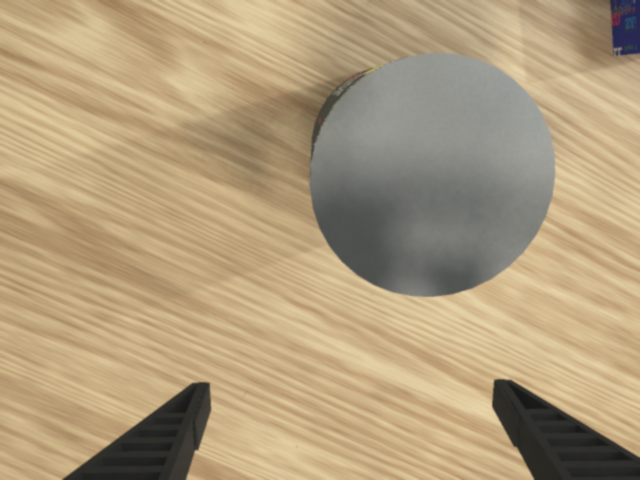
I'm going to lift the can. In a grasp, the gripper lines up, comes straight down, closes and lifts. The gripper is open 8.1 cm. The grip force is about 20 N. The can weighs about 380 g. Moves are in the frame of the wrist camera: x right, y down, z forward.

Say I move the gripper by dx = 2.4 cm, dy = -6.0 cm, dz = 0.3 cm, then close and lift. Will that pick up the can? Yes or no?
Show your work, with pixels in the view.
Open fingertips: [294, 186] and [571, 184]
Their height above the table: 11.6 cm
Way in: clear.
Between the pads: nothing. They close 0.6 cm short of it.
Answer: No

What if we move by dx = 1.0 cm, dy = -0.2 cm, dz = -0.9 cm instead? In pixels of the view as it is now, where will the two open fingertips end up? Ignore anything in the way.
[239, 396] and [537, 393]
